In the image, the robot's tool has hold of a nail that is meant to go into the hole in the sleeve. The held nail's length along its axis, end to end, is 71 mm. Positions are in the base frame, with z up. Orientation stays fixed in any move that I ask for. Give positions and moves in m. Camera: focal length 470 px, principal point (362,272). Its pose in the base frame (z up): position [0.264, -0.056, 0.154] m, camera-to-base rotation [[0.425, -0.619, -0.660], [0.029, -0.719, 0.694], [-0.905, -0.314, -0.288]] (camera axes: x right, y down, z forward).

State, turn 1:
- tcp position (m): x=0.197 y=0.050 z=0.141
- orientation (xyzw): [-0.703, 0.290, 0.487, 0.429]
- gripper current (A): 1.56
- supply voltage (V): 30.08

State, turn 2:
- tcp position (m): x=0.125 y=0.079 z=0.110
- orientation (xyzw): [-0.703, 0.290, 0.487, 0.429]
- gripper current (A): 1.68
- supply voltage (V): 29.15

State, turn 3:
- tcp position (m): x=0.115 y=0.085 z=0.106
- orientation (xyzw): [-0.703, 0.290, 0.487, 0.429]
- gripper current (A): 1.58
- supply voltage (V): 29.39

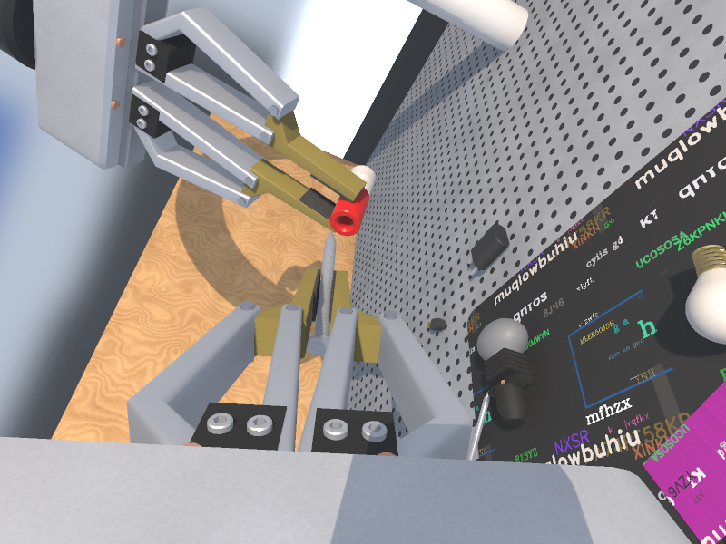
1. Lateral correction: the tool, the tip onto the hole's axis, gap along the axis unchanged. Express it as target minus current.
x=0.007 y=-0.001 z=-0.004
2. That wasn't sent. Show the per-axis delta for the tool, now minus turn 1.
x=-0.082 y=0.035 z=-0.035
